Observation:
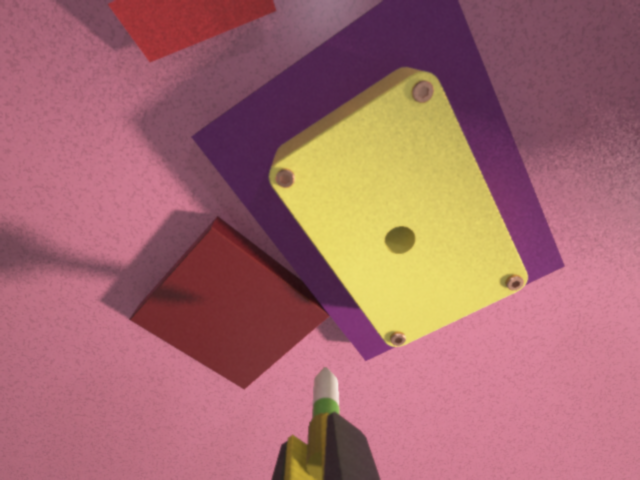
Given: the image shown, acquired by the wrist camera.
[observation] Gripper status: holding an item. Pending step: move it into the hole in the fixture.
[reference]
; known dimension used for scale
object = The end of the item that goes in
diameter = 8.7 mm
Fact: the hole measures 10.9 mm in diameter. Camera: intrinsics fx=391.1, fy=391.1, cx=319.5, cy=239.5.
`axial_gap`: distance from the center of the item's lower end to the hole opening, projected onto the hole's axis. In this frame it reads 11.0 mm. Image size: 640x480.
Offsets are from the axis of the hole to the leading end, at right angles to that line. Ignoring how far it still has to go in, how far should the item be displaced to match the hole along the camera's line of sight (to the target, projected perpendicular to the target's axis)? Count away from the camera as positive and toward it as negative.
-42.7 mm
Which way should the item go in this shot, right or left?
It should go right.
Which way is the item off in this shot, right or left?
It's off to the left.
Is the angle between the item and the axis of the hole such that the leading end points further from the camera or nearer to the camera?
Further
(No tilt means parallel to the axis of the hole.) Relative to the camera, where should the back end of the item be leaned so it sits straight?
Away from the camera
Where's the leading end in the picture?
[325, 369]
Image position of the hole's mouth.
[399, 240]
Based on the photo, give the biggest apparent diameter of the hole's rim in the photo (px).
32 px
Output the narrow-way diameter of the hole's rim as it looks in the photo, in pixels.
27 px
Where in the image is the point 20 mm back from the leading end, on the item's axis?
[325, 406]
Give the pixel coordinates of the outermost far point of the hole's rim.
[401, 253]
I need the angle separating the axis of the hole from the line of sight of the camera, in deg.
29°
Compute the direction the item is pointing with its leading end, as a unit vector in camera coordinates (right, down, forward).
[0.01, -0.29, 0.96]
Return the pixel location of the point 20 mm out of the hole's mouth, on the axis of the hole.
[413, 270]
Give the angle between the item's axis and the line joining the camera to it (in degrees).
35°
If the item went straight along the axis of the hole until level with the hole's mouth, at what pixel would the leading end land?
[324, 349]
